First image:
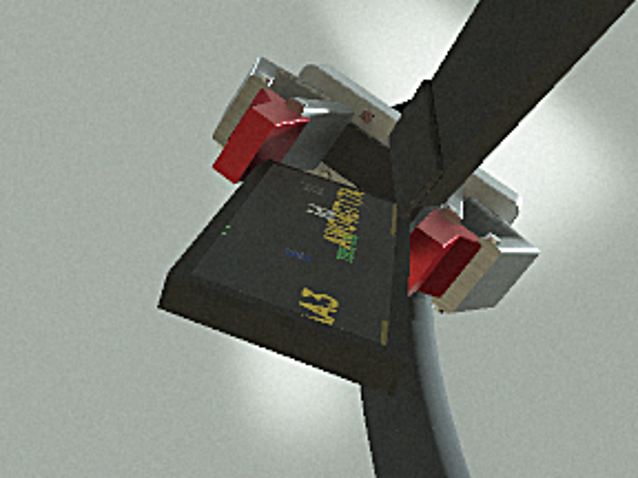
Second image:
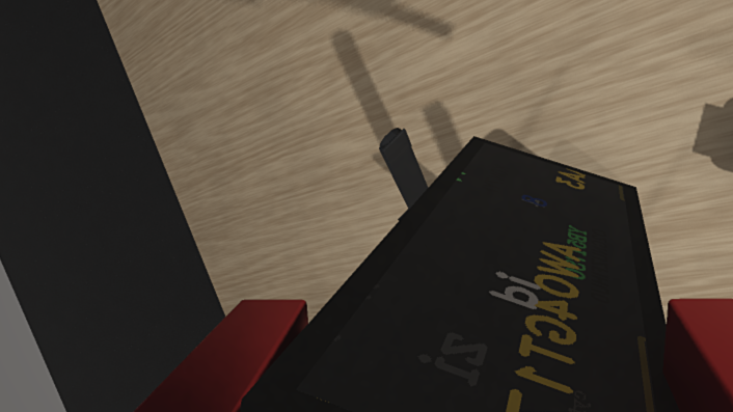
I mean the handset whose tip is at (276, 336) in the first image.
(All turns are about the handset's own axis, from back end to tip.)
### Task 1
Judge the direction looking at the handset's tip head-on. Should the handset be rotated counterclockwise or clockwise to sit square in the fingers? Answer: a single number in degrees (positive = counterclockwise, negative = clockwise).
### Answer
-16
